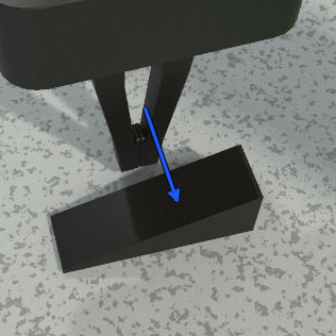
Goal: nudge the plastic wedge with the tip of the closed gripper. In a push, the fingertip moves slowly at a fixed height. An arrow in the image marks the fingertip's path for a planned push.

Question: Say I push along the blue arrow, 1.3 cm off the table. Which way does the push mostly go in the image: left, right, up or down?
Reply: down

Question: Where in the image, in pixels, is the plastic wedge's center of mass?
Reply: (178, 208)

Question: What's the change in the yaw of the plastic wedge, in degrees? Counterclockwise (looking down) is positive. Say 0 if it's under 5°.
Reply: 0
